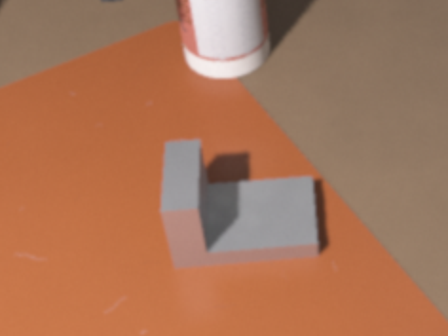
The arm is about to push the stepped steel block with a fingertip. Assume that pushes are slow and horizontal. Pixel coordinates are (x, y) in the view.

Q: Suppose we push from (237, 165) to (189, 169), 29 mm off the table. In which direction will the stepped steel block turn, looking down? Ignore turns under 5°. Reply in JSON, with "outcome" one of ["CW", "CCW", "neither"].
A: {"outcome": "CCW"}
